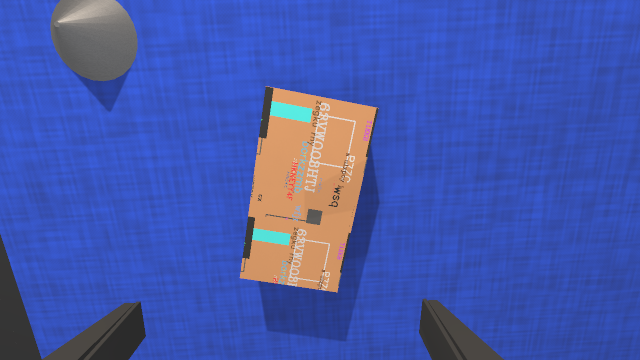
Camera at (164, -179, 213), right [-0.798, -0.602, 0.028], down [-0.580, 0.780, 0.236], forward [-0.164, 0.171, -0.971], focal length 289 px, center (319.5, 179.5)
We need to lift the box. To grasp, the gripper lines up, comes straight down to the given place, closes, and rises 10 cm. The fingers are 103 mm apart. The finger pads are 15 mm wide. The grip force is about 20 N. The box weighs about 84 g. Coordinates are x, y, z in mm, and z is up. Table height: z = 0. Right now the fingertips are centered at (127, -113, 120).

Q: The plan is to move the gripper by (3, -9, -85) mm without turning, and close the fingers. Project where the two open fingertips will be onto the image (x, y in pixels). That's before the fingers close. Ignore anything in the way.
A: (221, 213) and (379, 213)

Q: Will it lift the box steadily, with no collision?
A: Yes.

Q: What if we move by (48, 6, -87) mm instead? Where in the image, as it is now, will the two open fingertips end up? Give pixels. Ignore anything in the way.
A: (147, 191) and (309, 191)

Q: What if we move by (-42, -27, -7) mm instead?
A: (281, 311) and (534, 309)

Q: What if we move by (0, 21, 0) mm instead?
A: (116, 357) and (384, 353)
